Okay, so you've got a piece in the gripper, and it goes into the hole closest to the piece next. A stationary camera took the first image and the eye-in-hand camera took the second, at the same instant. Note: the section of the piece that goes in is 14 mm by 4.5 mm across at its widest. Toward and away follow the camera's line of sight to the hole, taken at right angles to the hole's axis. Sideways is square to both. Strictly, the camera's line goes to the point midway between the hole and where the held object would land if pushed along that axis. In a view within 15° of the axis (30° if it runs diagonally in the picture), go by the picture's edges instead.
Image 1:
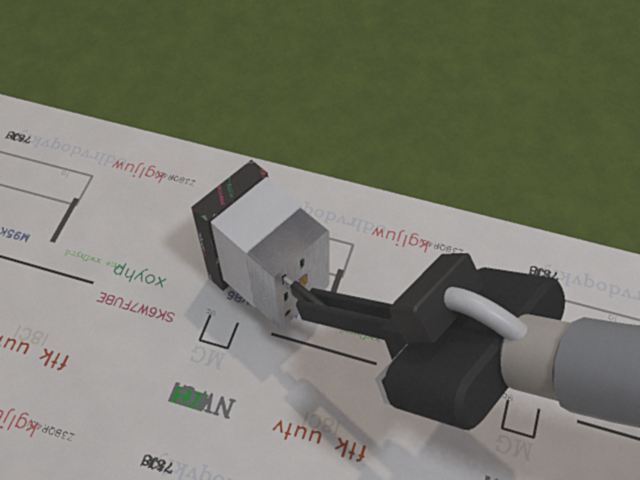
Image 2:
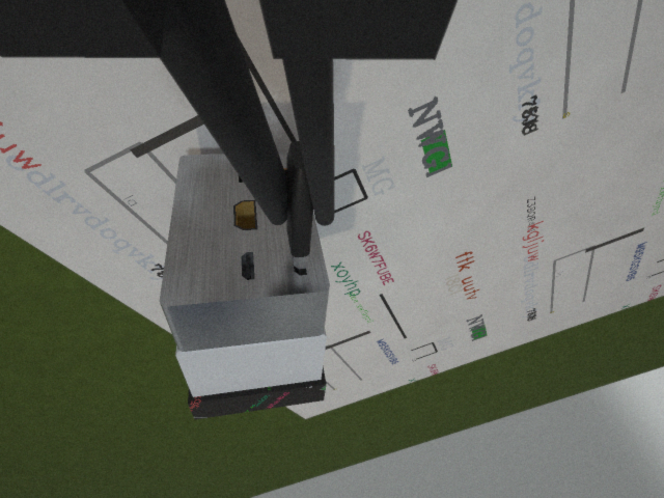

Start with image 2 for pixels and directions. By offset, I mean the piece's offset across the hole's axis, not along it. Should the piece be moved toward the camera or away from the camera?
toward the camera

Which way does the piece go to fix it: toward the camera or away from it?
Toward the camera, 2.3 mm.

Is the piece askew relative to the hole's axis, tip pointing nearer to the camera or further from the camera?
Further

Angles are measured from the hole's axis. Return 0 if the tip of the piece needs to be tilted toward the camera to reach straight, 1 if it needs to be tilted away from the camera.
0
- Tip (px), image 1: [285, 281]
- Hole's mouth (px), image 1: [284, 278]
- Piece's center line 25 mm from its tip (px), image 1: [308, 299]
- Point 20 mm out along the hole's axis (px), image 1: [302, 294]
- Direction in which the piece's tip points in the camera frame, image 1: [-0.71, -0.55, 0.44]
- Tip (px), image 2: [297, 255]
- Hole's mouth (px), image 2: [298, 261]
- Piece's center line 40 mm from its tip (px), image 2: [300, 177]
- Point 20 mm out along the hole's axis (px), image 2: [299, 224]
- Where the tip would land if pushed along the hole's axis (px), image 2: [297, 257]
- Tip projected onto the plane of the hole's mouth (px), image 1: [284, 280]
